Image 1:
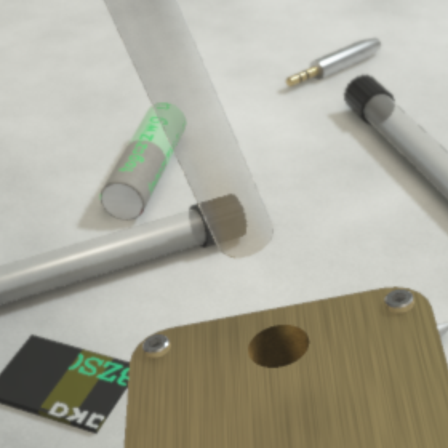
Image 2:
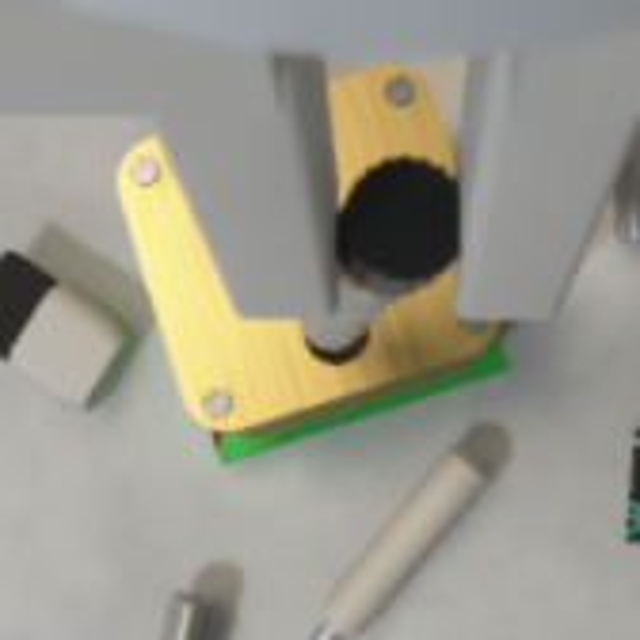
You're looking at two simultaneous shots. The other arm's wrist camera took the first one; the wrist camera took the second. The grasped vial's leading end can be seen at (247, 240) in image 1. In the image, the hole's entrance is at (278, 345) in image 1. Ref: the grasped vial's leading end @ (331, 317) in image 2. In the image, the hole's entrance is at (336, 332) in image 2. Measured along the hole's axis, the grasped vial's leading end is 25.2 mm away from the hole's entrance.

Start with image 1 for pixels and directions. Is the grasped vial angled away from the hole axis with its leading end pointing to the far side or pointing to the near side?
Near side
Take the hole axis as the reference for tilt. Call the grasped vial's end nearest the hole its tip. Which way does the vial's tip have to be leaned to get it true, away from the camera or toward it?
Away
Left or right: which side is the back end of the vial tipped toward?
Left
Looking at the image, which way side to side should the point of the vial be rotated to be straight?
Left
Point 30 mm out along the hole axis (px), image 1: (242, 219)
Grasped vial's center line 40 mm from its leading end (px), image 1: (161, 47)
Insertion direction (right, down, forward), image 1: [0.28, 0.80, 0.53]
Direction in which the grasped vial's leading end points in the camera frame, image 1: [0.39, 0.79, 0.47]
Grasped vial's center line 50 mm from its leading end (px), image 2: (364, 274)
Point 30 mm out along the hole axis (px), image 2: (328, 314)
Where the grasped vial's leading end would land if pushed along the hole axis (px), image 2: (337, 332)
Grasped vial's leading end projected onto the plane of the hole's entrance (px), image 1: (277, 345)
